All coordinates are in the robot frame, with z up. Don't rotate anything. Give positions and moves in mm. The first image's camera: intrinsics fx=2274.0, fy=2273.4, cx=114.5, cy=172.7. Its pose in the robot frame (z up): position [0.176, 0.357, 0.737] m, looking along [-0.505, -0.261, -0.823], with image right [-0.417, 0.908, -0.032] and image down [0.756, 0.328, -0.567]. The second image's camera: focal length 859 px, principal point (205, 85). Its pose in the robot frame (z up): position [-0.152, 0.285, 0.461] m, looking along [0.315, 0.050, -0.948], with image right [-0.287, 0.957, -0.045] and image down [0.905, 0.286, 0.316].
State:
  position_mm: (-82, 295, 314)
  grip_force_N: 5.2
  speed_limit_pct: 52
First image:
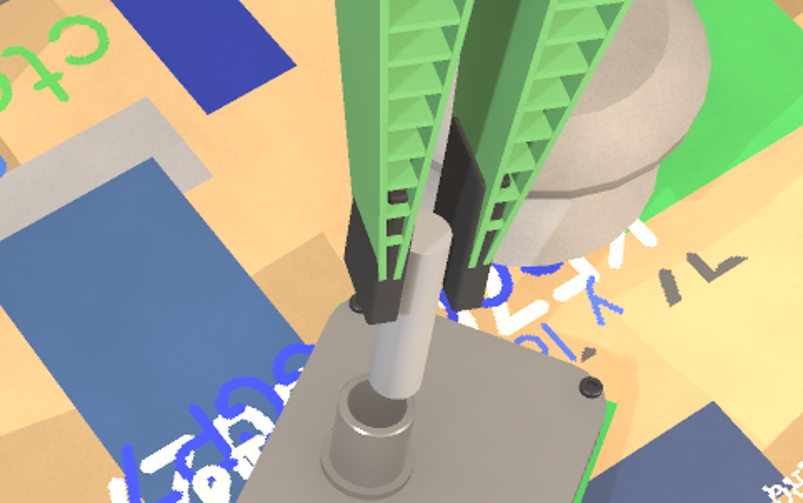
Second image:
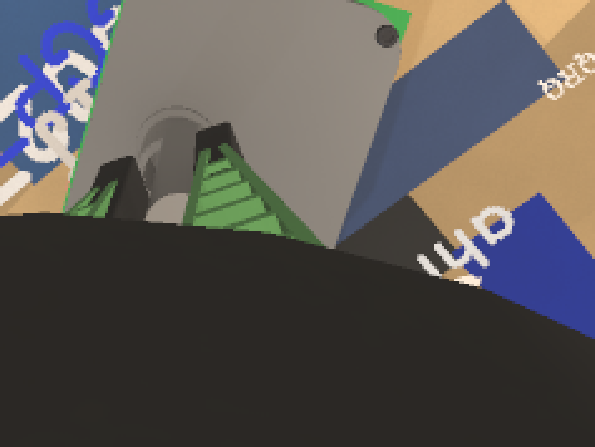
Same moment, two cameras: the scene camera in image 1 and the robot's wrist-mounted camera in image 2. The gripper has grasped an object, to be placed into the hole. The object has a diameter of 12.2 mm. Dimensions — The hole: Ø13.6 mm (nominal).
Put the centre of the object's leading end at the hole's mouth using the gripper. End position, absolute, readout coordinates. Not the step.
(-74, 294, 314)
